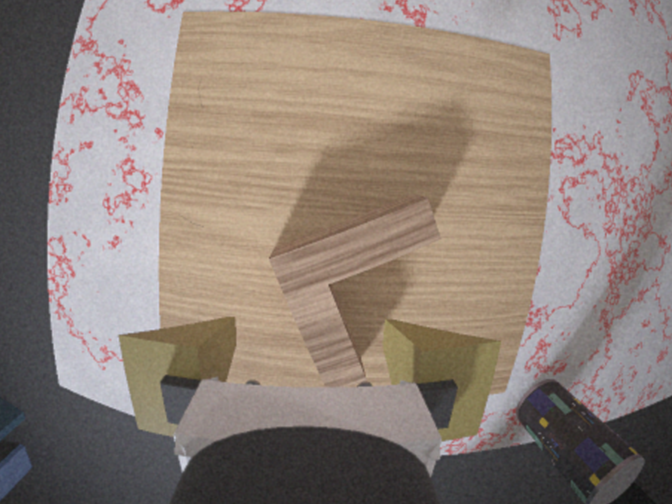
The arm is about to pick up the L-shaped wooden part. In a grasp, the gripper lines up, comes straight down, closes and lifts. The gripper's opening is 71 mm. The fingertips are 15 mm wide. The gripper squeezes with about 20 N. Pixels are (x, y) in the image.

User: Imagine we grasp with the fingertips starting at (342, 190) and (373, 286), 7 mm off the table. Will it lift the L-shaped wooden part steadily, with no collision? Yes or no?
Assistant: Yes
